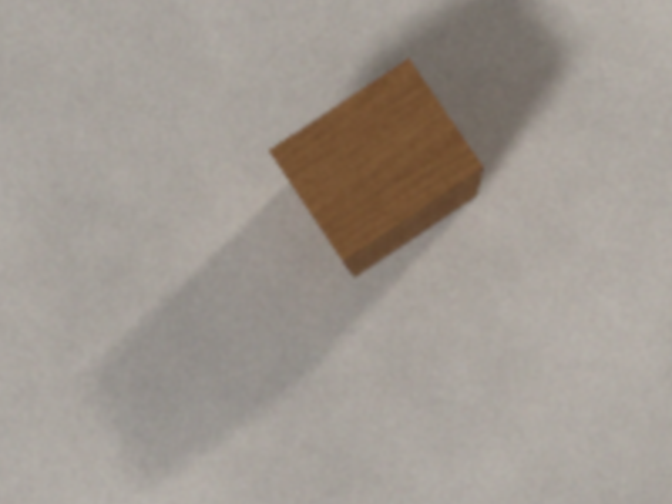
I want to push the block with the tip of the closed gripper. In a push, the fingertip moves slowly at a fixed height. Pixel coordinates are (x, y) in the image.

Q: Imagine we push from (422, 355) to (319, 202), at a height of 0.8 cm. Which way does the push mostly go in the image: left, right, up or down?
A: up

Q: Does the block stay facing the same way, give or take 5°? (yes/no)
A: no
